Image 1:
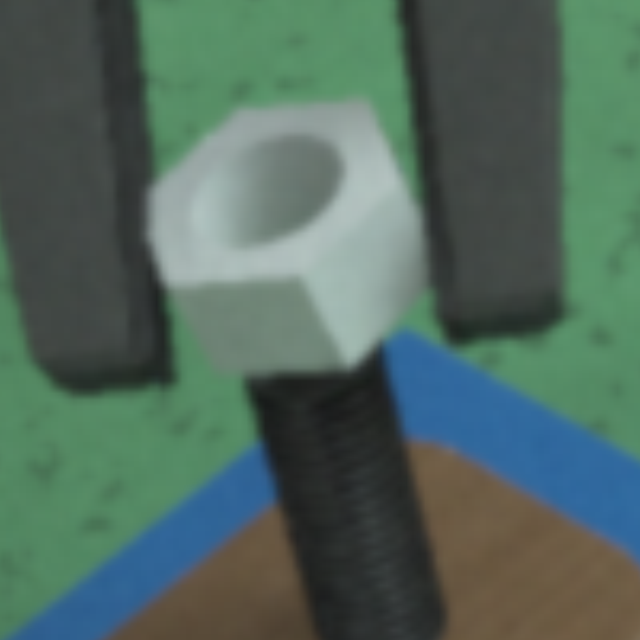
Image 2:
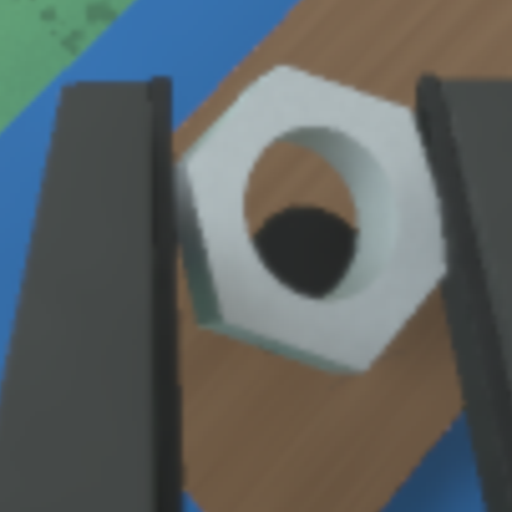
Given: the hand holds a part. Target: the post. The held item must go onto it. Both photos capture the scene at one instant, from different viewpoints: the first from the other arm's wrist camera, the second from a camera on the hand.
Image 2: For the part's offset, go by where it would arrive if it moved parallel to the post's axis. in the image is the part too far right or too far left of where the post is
too far left

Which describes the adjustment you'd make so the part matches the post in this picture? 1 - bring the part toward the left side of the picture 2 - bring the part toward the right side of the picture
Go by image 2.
2

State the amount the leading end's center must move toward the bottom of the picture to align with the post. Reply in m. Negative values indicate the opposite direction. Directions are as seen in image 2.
+0.003

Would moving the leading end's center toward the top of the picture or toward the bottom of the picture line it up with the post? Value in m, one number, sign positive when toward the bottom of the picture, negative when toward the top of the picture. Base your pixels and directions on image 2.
+0.003

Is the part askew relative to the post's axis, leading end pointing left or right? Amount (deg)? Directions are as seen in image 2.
Left, 11°

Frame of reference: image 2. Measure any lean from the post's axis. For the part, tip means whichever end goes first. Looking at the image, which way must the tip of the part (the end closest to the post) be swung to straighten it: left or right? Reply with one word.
right
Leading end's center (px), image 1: (318, 285)
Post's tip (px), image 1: (308, 346)
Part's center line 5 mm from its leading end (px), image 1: (289, 230)
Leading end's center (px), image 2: (287, 222)
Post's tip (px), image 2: (310, 277)
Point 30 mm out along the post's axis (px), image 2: (357, 250)
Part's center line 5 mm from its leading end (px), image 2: (306, 215)
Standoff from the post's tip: 0.008 m
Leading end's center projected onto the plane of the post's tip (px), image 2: (279, 231)
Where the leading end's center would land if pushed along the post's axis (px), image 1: (340, 372)

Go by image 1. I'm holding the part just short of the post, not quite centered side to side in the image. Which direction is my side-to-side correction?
Leftward.
